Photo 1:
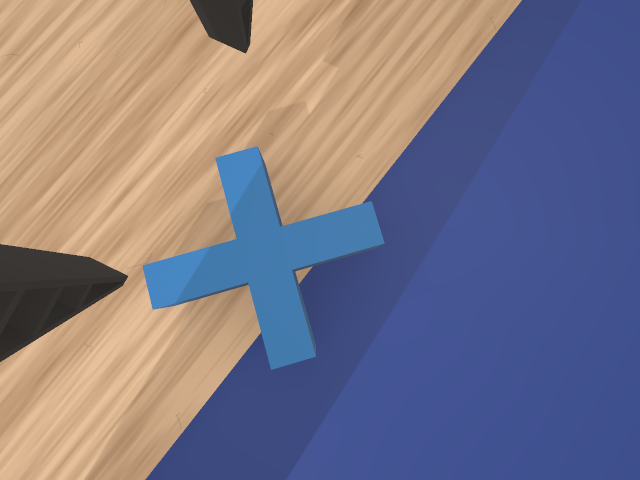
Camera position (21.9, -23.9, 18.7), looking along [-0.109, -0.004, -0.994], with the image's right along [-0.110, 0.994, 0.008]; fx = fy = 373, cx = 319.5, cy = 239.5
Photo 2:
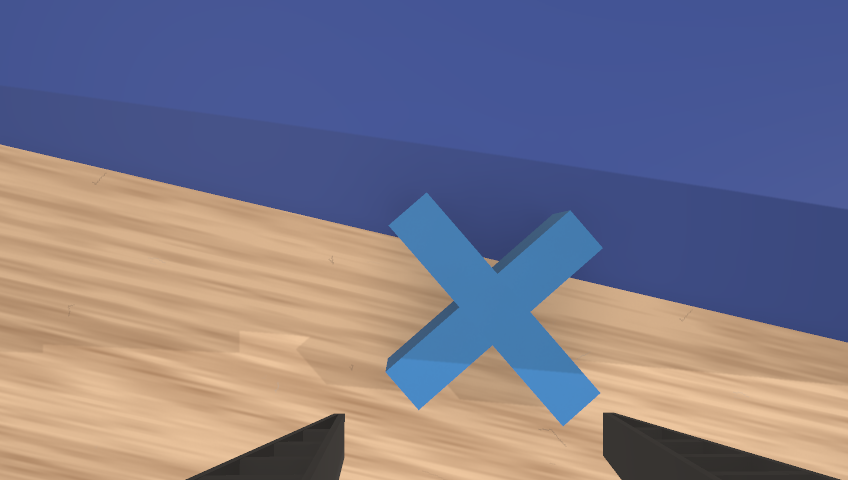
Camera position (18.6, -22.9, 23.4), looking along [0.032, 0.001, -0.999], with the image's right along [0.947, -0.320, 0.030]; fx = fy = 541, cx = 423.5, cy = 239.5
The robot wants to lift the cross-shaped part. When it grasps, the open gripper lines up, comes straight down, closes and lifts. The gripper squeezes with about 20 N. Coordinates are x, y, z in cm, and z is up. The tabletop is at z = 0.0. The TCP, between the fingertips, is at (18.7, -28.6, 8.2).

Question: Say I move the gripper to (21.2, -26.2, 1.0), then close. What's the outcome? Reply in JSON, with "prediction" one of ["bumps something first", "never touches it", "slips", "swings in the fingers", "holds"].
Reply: {"prediction": "holds"}

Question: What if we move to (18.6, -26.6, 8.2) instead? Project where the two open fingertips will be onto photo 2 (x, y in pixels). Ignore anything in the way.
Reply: (317, 369) and (576, 369)

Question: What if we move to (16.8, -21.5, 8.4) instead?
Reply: (195, 217) and (459, 219)
